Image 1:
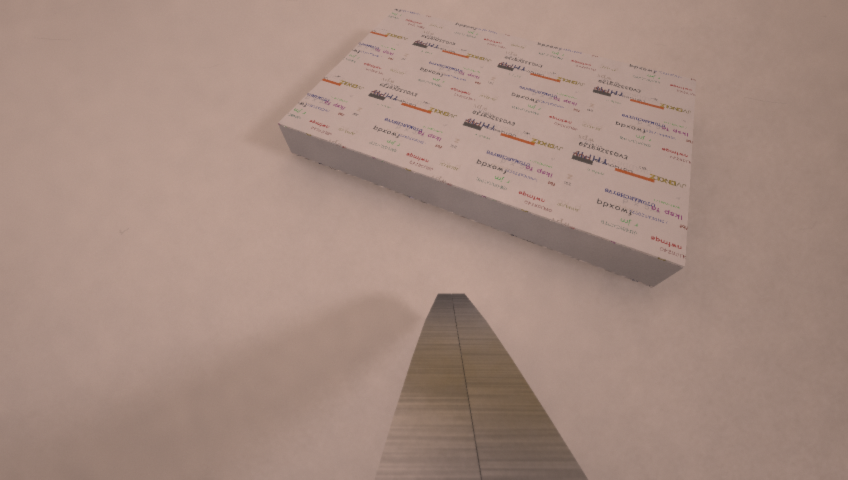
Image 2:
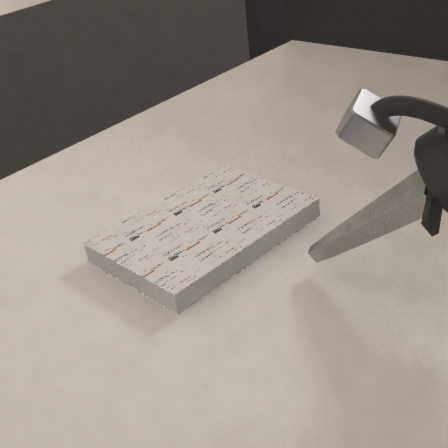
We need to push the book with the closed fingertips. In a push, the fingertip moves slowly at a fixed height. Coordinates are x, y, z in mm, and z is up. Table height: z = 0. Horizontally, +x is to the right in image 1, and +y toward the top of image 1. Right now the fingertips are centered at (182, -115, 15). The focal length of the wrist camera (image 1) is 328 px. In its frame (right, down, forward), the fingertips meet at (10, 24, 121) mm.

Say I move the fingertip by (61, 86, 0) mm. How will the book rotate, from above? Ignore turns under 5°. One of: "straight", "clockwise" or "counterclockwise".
counterclockwise

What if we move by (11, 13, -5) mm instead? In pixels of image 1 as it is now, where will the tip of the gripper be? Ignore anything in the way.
(474, 277)

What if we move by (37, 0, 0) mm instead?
(550, 306)
